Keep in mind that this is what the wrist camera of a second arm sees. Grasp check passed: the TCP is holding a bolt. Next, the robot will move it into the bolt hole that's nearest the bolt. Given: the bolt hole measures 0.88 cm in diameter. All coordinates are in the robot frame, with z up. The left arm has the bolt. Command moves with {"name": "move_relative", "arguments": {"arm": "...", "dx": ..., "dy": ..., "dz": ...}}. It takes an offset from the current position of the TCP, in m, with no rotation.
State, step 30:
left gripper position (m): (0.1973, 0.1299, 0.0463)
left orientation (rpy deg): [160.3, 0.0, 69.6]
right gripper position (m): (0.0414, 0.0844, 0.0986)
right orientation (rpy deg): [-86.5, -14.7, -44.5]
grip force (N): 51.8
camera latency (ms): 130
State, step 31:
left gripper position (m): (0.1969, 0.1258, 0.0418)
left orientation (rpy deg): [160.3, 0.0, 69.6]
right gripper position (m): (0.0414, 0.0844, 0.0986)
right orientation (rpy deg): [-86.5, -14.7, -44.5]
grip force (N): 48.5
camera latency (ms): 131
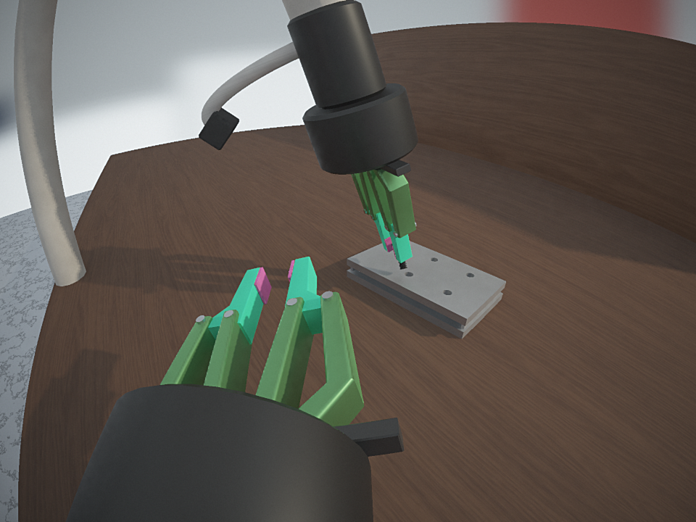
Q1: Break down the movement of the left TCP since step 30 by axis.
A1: (-0.0004, -0.0041, -0.0045)
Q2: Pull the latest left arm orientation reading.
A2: [160.3, 0.0, 69.6]
